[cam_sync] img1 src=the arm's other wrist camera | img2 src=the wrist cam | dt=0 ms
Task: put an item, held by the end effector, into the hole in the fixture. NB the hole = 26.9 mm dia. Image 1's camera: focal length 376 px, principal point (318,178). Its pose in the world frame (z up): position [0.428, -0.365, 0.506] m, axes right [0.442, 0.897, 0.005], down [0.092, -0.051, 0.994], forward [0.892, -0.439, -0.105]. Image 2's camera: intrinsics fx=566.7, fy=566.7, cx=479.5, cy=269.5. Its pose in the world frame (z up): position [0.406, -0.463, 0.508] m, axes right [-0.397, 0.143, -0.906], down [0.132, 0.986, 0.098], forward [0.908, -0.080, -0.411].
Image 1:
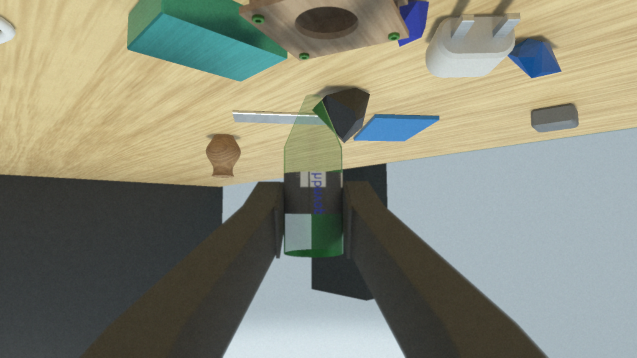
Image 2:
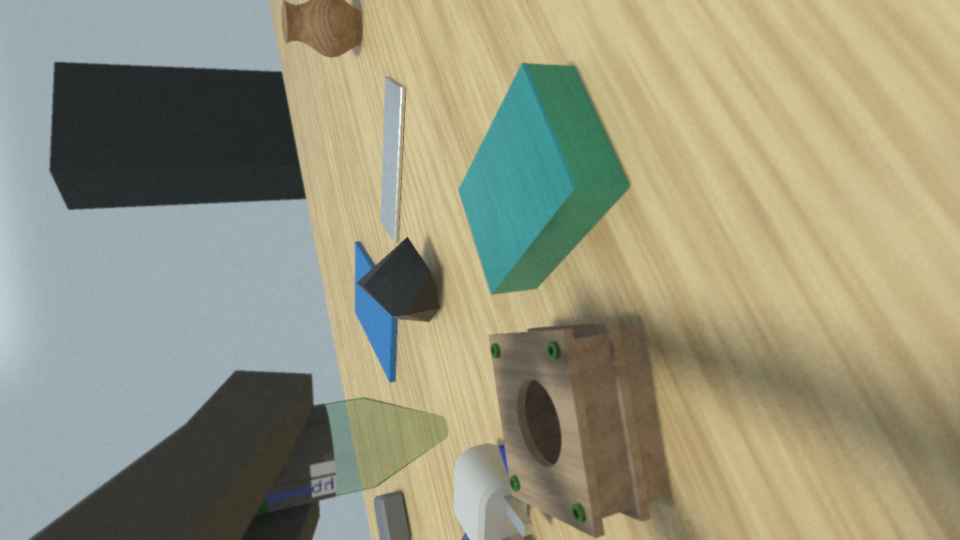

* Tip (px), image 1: (312,96)
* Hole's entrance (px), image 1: (326,24)
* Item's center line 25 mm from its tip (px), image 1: (313,156)
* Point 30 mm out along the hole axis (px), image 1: (327,93)
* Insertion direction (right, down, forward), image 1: [0.00, -0.99, 0.11]
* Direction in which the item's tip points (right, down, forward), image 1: [0.00, -1.00, 0.06]
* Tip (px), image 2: (444,426)
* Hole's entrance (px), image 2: (537,422)
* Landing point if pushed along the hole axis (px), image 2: (538,405)
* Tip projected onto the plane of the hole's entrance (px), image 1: (312,24)
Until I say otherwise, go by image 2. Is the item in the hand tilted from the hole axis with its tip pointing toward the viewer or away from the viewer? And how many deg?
2 deg toward
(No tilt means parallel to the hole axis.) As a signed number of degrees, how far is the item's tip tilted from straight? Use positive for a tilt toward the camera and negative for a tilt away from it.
+2°
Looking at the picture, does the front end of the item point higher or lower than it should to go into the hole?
lower
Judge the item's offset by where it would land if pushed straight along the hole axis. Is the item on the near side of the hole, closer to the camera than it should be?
Yes
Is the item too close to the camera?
Yes.
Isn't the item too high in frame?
Yes
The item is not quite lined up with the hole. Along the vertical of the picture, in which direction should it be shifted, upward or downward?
Downward
